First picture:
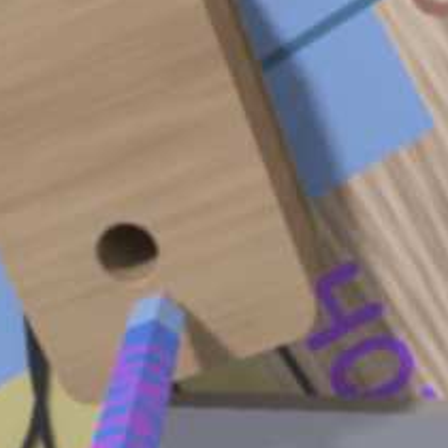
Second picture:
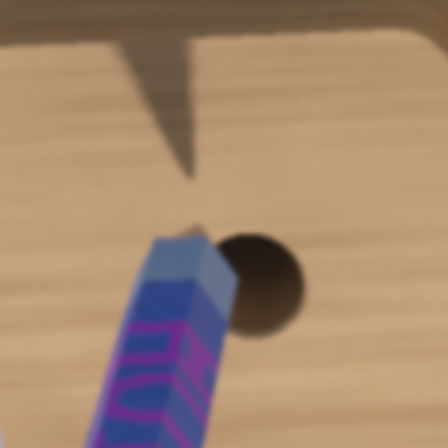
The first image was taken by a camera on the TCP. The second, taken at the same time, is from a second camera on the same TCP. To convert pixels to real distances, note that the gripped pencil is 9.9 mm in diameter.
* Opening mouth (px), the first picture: (128, 254)
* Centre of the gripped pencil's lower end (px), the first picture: (165, 292)
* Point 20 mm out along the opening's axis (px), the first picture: (114, 295)
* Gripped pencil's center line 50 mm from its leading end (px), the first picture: (134, 415)
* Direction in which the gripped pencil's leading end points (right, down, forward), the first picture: [0.01, -0.54, 0.84]
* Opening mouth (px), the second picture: (250, 285)
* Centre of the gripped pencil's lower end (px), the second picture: (198, 229)
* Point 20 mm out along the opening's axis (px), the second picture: (236, 363)
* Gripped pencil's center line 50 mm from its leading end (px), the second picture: (144, 444)
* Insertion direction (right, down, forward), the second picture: [0.01, -0.54, 0.84]
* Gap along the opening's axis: 3.7 mm
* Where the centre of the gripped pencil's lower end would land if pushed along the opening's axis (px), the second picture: (201, 216)
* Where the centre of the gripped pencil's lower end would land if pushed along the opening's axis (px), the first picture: (166, 284)
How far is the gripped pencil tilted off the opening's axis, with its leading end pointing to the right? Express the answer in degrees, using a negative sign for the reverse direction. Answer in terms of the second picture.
0
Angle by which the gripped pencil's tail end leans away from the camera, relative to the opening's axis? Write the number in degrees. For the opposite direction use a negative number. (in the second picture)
0
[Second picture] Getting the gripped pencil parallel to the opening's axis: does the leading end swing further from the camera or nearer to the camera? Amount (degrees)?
0°
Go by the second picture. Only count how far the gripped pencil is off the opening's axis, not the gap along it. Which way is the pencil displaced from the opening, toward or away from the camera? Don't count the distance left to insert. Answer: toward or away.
toward
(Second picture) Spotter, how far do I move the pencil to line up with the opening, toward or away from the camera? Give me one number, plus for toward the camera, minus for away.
-5.9 mm
